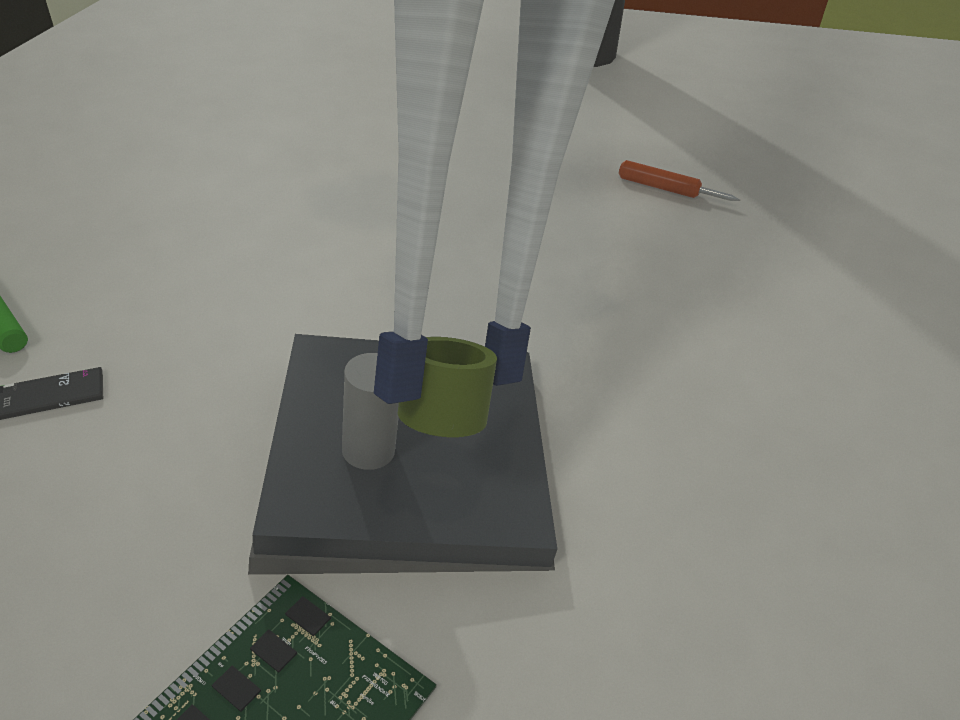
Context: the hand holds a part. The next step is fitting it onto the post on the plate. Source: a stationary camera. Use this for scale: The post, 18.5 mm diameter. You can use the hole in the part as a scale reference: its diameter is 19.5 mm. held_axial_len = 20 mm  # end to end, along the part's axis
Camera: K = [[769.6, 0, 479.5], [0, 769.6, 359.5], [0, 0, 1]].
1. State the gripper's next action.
Tilt the part's rear end 21° toward the camera, pivoting on its leading end. Move the part 22.0 mm left and 25.6 mm away from the camera. Then slide it straight on.
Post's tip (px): [374, 371]
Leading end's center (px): [442, 417]
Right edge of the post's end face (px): [402, 375]
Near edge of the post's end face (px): [370, 391]
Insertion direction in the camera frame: [-0.14, 0.75, 0.65]
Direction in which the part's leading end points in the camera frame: [-0.14, 0.93, 0.33]
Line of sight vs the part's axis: 66°
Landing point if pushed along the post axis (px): [439, 437]
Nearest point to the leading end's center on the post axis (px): [375, 351]
